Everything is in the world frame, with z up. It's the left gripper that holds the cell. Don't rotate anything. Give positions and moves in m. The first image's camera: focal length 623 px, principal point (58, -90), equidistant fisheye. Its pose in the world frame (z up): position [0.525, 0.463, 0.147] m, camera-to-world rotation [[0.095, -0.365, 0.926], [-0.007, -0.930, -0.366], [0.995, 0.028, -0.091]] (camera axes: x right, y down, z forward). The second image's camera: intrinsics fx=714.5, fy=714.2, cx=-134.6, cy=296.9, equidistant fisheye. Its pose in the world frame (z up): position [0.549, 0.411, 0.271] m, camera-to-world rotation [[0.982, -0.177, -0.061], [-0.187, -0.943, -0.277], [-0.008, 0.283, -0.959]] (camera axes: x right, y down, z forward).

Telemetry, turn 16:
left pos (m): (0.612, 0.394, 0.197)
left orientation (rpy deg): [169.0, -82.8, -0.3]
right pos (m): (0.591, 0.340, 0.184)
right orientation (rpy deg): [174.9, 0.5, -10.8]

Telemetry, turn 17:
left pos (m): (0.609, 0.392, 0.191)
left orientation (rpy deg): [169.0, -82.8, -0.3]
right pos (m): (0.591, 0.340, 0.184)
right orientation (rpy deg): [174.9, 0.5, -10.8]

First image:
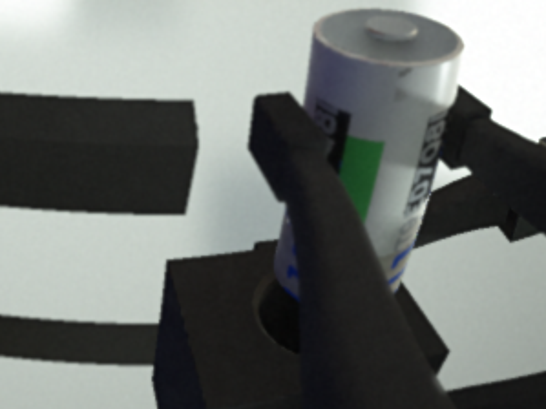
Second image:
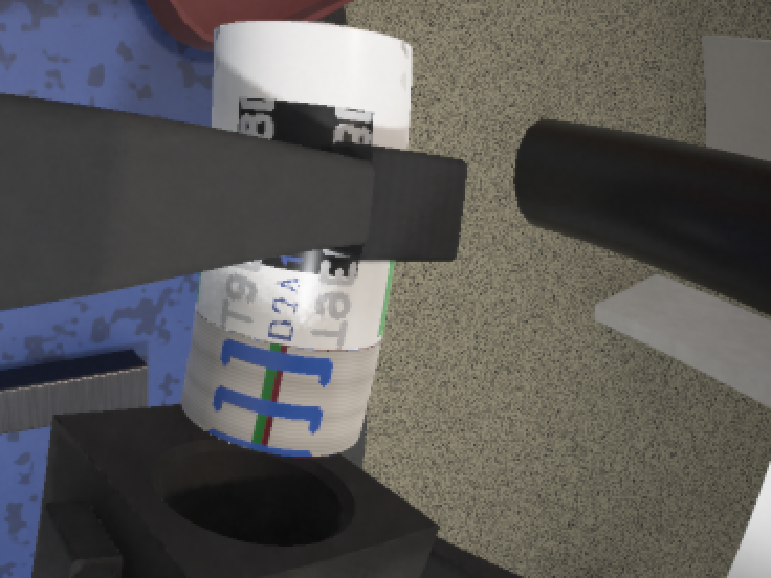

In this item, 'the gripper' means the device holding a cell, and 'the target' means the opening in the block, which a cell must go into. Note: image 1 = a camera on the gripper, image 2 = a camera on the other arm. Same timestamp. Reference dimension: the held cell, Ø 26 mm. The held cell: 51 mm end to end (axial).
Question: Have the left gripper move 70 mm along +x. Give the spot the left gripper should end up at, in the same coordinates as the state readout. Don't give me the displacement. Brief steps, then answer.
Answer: Now at (0.609, 0.392, 0.191)
Move by (0.070, 0.000, 0.000)
x: 0.609 + 0.070 = 0.679
y: 0.392 + 0.000 = 0.392
z: 0.191 + 0.000 = 0.191
Answer: (0.679, 0.392, 0.191)
